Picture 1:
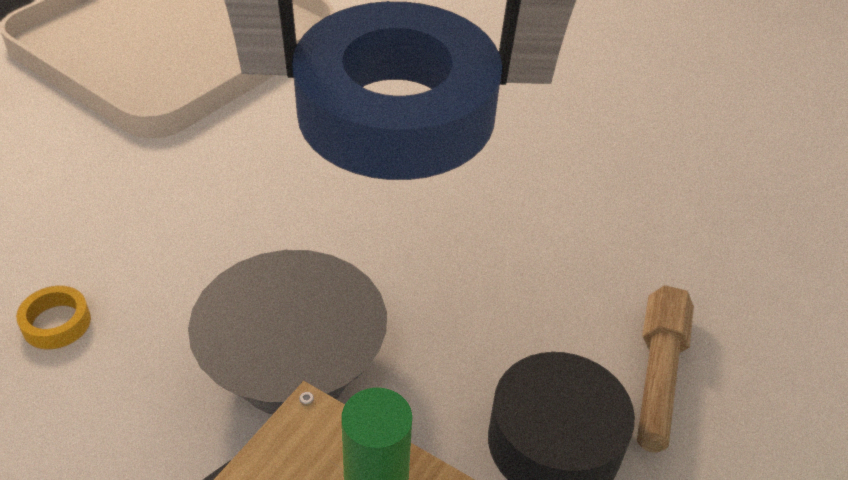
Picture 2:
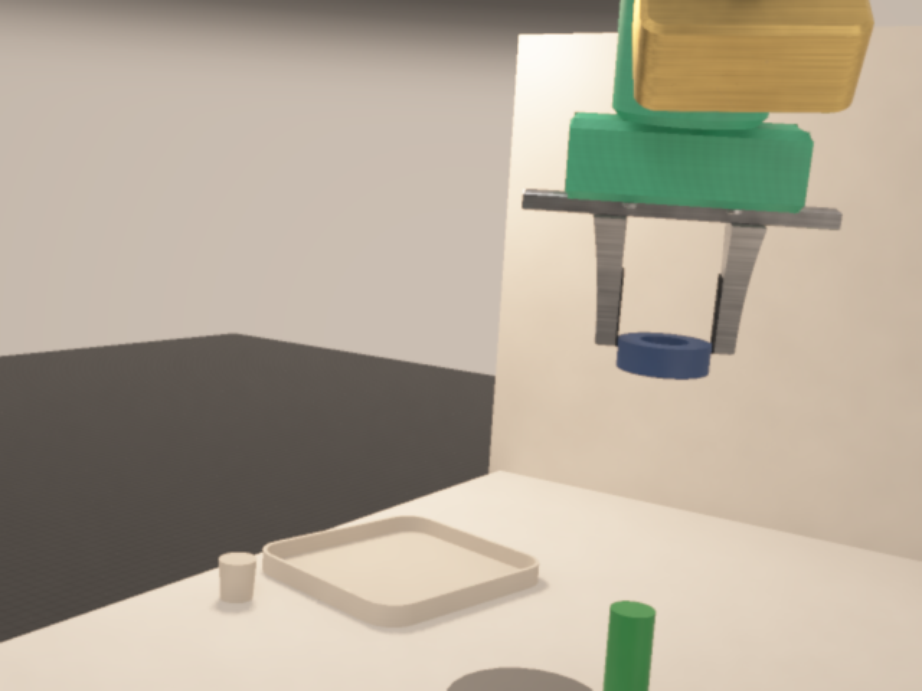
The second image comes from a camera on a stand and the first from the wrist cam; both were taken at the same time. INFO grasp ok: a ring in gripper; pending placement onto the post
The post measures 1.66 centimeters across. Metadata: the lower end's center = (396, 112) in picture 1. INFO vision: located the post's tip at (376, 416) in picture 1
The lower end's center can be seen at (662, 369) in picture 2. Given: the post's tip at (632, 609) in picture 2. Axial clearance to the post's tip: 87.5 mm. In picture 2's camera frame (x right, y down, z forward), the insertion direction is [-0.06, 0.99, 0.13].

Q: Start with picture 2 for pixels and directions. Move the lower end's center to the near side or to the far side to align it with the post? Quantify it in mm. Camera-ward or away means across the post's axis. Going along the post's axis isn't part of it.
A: 1 mm to the near side

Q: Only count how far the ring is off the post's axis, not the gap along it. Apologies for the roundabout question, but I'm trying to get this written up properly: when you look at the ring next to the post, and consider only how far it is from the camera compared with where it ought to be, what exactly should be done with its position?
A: Move it closer to the camera

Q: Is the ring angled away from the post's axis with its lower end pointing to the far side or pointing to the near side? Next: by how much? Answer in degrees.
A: 3.1° to the far side

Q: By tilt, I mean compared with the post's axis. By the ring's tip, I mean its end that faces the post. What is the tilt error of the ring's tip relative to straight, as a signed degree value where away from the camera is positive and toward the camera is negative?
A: +3.1°
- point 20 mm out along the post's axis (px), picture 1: (377, 364)
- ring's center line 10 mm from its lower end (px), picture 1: (397, 62)
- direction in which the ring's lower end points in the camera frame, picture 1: [-0.04, 0.66, 0.75]
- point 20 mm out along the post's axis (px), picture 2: (637, 555)
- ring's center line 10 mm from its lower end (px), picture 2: (664, 341)
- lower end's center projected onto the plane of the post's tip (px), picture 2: (640, 609)
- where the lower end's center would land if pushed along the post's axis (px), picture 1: (388, 415)

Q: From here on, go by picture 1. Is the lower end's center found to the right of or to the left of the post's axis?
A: right

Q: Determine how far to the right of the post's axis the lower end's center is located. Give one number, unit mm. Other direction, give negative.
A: 3
